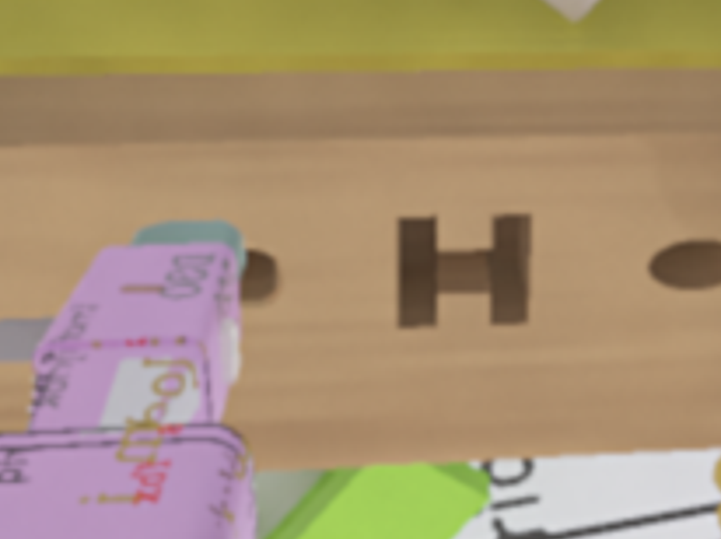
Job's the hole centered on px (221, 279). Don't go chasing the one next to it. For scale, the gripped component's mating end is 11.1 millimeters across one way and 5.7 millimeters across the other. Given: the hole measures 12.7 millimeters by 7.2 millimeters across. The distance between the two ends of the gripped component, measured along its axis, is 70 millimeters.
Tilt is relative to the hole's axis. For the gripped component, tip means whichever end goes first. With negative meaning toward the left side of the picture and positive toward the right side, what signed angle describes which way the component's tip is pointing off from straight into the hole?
+4°
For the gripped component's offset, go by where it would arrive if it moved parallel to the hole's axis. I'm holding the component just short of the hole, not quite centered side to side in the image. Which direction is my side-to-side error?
Leftward.
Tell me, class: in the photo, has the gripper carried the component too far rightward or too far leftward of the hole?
It has carried it too far leftward.
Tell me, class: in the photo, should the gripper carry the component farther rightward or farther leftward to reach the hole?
It should carry it farther rightward.
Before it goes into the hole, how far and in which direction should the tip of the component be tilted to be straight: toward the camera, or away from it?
9° toward the camera
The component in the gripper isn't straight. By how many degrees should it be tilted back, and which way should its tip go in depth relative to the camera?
9°, tip toward the camera
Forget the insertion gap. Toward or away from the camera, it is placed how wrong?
Too much toward the camera
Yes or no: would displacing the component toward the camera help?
No
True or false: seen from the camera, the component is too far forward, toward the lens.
True
